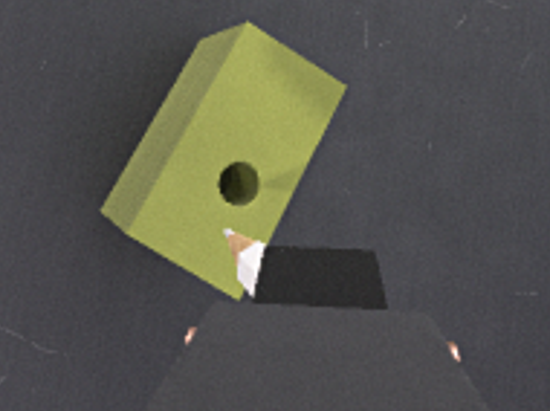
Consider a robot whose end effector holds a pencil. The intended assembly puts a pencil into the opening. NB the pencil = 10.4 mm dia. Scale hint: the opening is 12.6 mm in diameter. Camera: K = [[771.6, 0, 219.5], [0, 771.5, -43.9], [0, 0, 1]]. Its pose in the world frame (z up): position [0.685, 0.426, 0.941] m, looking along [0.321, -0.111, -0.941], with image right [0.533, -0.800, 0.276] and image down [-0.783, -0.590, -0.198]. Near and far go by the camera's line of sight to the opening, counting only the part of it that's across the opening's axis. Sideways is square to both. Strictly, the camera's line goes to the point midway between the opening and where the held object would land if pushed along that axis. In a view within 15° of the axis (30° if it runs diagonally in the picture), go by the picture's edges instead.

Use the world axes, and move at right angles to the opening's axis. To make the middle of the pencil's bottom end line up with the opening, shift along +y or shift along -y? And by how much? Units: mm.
6.4 mm -y
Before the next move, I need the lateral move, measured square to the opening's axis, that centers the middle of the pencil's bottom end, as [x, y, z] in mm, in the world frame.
[14.5, -6.4, 0.0]
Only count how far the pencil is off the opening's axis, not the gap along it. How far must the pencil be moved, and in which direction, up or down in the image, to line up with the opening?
12.6 mm up
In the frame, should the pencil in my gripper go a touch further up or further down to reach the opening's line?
up
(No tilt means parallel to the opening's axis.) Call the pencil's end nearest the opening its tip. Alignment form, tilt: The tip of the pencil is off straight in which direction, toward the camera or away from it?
The tip is off straight by 4.3° toward the camera.
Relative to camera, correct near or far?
Far
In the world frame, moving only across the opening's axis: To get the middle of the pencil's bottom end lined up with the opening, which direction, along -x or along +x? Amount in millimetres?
14.5 mm +x
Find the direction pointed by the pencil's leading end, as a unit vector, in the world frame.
[0.14, 0.11, -0.98]
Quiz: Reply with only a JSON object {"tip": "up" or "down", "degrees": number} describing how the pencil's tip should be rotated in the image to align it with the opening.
{"tip": "down", "degrees": 9.4}
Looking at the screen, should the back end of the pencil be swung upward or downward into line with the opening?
upward
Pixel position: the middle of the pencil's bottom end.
(226, 231)
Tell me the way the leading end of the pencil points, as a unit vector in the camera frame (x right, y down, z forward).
[-0.28, 0.02, 0.96]
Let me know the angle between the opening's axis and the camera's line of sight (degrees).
18.0
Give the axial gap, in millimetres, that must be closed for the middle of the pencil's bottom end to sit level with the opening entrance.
Unclear from this far: probably 19 to 43 mm. A closer look would help.
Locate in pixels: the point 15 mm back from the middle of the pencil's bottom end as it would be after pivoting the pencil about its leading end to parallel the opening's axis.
(245, 240)
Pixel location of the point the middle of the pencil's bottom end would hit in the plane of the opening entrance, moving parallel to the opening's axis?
(196, 216)
